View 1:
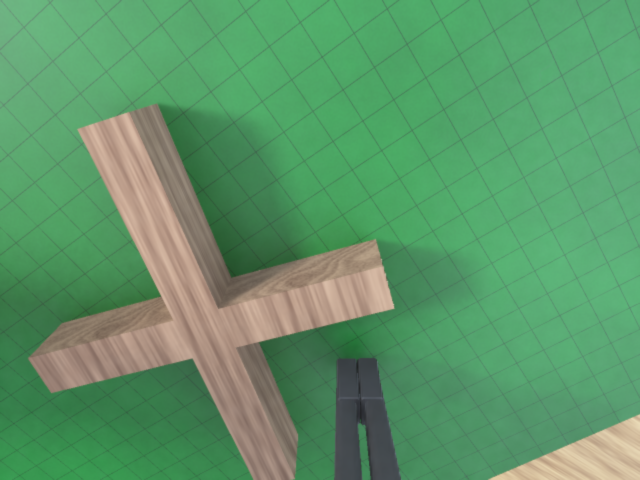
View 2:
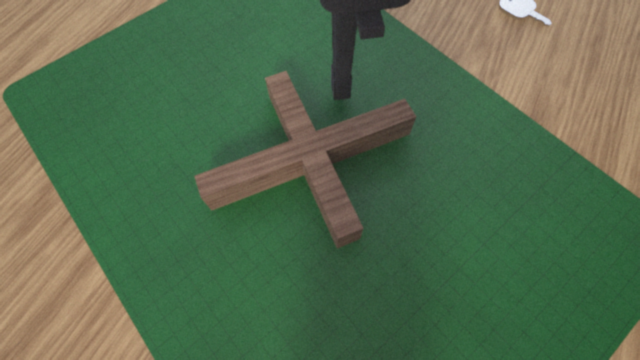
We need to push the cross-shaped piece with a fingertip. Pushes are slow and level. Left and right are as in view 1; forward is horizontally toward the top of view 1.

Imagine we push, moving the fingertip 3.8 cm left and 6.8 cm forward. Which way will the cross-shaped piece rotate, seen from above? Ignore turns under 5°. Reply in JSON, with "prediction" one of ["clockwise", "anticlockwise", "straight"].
{"prediction": "anticlockwise"}
